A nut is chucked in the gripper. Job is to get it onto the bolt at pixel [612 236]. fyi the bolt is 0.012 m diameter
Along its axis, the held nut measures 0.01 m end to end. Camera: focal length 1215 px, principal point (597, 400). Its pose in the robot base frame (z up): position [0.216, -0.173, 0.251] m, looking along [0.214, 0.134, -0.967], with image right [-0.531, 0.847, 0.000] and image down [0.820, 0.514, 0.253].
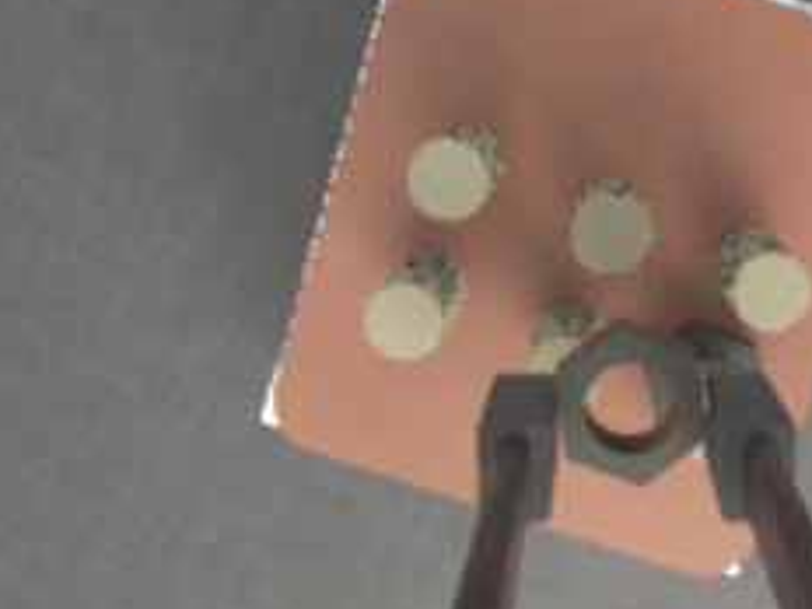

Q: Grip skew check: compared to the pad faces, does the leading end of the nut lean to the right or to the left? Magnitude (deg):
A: 0 degrees
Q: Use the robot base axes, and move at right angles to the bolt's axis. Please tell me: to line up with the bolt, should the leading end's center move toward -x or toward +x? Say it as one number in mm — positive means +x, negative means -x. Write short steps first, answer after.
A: Move to the right ≈ -2.4 mm, along [-0.53, 0.85, 0.00]
Move toward the bottom of the picture ≈ -20.9 mm, along [0.85, 0.53, 0.00]
x: -2.4 × -0.53 + -20.9 × 0.85 = -16.5 mm
Final answer: -16.5
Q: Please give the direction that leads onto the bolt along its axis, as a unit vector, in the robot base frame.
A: [0.00, 0.00, -1.00]
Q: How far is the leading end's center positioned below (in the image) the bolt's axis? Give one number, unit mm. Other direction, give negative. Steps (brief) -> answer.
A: Leading end at (629, 391), bolt at (612, 236)
Gap along the axis ≈ 8.3 mm
Pushed straight on, it lands at (627, 377)
Its miss has a component of 141.4 px toward the bottom of the picture
Scale that way ≈ 6.77 px/mm
Offset = 141.4 / 6.77 = 20.9 mm
Final answer: +20.9
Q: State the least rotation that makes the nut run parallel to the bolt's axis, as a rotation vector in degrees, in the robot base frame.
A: [0, 0, 0]
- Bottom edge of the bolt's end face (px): (611, 275)
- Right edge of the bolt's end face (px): (652, 236)
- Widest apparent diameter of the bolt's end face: 80 px
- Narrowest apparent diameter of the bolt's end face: 79 px
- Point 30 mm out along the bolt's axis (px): (614, 266)
